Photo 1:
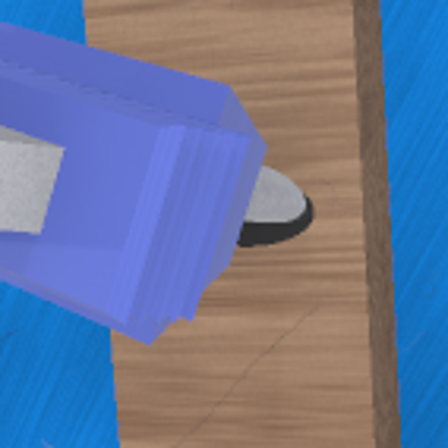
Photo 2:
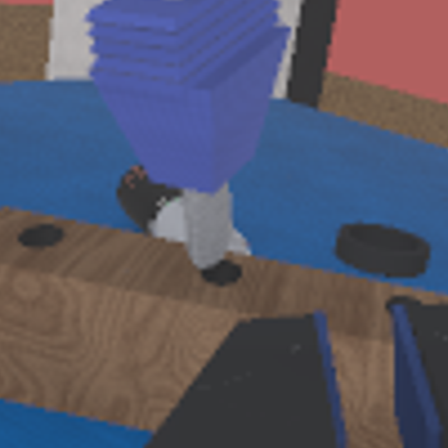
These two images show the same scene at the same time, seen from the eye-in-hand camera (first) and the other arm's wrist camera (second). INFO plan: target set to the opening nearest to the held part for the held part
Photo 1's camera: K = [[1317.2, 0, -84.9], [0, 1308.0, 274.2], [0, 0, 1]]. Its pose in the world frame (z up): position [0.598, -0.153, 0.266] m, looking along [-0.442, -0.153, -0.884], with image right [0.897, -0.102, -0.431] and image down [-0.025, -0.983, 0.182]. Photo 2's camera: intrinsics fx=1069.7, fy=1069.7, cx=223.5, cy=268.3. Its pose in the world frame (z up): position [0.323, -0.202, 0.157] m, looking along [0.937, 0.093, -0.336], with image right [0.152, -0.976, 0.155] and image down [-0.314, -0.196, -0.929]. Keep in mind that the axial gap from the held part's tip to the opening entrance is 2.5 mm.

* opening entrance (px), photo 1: [249, 213]
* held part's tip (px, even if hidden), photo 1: [267, 192]
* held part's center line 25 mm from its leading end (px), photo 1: [177, 183]
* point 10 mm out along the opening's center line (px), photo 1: [234, 223]
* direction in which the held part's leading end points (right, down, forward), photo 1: [0.66, 0.00, 0.75]
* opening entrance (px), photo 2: [221, 272]
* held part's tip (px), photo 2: [211, 255]
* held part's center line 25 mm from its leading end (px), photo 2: [202, 160]
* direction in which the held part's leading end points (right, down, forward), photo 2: [0.07, 0.83, 0.55]
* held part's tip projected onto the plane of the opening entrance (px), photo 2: [209, 265]
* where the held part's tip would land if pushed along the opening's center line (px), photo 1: [270, 190]
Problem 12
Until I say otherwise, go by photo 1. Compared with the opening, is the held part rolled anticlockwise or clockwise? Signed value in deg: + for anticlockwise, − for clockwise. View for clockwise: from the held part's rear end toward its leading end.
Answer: -19
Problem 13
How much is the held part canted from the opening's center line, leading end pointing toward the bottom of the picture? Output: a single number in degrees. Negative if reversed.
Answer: 9
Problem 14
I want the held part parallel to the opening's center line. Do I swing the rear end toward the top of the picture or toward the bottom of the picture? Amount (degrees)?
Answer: 9 deg down
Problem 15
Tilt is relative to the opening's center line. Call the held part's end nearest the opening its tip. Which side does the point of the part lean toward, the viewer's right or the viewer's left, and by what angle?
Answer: The viewer's right, 16°
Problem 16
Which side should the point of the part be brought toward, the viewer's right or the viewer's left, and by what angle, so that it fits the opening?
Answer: The viewer's left, 16°
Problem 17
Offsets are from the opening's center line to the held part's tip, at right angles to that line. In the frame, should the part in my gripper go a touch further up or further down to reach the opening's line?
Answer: down
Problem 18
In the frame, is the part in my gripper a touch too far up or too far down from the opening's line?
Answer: up
